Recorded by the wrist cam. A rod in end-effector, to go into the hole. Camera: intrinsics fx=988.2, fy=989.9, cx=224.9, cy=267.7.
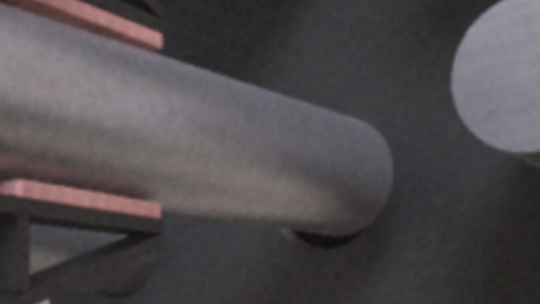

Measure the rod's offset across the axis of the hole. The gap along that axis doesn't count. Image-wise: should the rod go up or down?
Down
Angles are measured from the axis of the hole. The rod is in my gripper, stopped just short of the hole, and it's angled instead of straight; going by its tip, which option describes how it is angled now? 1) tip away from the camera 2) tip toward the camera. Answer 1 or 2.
2
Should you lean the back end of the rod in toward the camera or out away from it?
toward
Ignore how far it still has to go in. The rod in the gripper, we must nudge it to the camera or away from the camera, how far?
Away from the camera, 8 mm.
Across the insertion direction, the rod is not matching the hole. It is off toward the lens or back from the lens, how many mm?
Toward the lens, 8 mm.
